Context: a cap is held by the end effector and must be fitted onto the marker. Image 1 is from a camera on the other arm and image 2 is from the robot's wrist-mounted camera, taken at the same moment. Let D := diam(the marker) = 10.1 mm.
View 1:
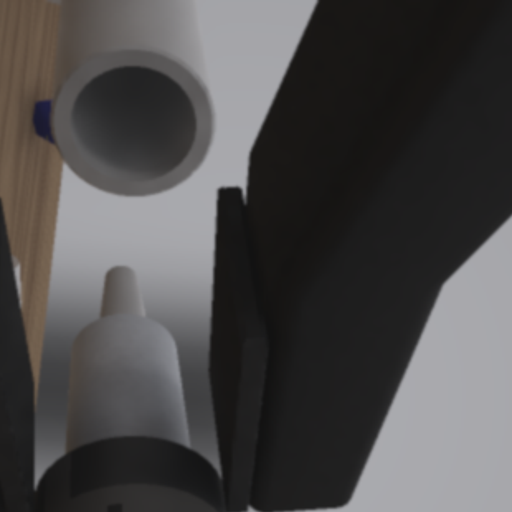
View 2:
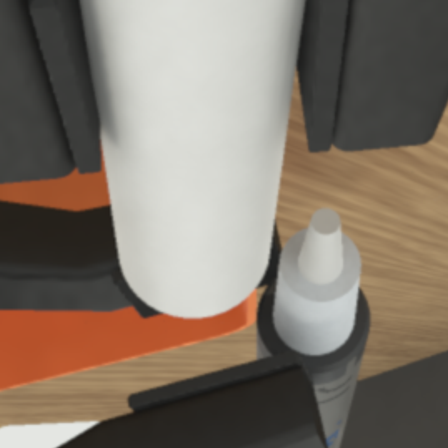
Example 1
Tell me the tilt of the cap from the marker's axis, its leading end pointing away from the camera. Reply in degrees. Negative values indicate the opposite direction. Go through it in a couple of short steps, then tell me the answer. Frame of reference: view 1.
Leading end at (133, 126)
20 mm back along its center line: (130, 35)
If it were straight, that would be at (127, 26)
The difference has a component of 8.6 px away from the camera
At about 9.46 px/mm, that's 8.6 / 9.46 = 0.9 mm
Its rear end leans asin(0.9 / 20) = 3° that way, so its leading end points towards the camera
=> -3
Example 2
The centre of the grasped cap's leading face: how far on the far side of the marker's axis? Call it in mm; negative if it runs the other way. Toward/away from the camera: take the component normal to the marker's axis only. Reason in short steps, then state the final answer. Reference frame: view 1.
View 1: leading end at (133, 126), marker at (121, 278)
View 2: leading end at (194, 247), marker at (325, 221)
Let g be the gap along the axis, d the offset away from view 1's camera, and s the offset to the right in view 1
s ≈ 1.9 mm
In view 1 it looks 13.3 mm out along the axis: 0.61 g - 0.79 d + 0.01 s = 13.3
In view 2 it looks -12.3 mm across the axis (right is positive): 0.94 d + 0.34 s = -12.3
Solving: g = 3.9 mm, d = -13.8 mm
=> -13.8
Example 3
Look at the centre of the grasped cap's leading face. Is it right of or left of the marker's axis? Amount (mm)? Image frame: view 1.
1.9 mm right
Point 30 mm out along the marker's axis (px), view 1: (114, 118)
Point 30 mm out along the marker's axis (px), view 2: (346, 56)
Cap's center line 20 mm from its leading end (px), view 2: (194, 145)
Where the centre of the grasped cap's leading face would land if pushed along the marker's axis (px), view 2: (196, 263)
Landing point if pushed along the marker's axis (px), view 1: (135, 149)
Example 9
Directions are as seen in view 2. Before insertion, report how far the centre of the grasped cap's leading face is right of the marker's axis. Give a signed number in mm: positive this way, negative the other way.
-13.0
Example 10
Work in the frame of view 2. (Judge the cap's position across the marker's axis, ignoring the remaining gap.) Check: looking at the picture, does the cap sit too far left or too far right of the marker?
Too far left
